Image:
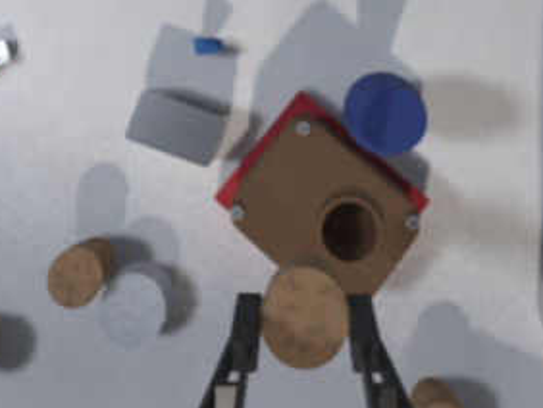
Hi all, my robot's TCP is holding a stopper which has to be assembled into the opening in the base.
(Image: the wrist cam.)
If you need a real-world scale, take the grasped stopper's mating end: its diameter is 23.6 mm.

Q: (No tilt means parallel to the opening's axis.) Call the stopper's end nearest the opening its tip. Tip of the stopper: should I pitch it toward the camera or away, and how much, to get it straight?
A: Toward, 4°
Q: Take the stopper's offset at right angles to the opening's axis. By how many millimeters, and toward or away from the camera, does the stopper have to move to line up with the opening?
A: 4 mm away from the camera.
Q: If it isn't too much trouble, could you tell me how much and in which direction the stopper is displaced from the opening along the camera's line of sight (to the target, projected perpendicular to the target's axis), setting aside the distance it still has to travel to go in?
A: 4 mm toward the camera
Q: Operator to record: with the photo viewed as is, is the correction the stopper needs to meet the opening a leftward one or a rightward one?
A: Rightward
